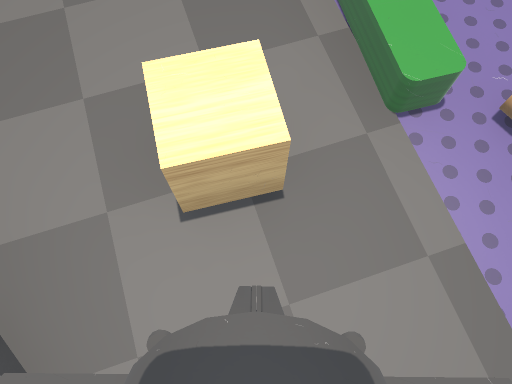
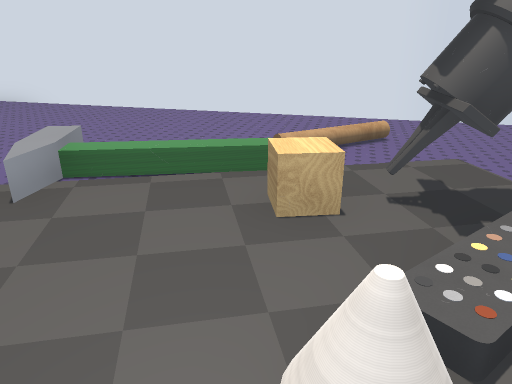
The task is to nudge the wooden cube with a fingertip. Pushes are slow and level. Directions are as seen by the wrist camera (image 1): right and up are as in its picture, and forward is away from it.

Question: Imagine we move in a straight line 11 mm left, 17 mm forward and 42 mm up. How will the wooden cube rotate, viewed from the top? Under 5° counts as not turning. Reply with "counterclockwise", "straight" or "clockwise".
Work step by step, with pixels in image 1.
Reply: The push goes from [256, 290] to [226, 167].
In image 1, it goes mostly up.
The center of mass is at [218, 131].
The push's line passes through the center of mass.
Pushing up, through the center of mass, slides it with almost no turn.
Answer: straight
